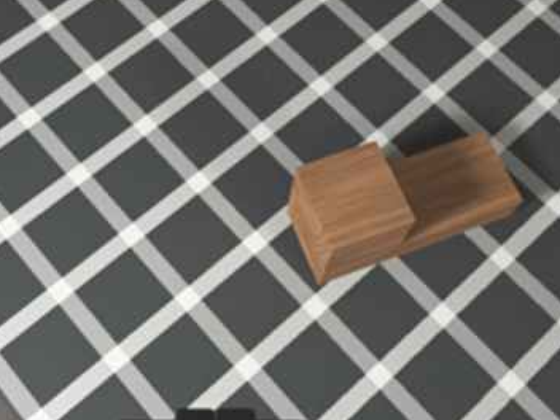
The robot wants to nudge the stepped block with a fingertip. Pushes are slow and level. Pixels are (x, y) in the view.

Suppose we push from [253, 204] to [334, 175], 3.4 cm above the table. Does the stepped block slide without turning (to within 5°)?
No.

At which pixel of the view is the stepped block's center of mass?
[382, 207]
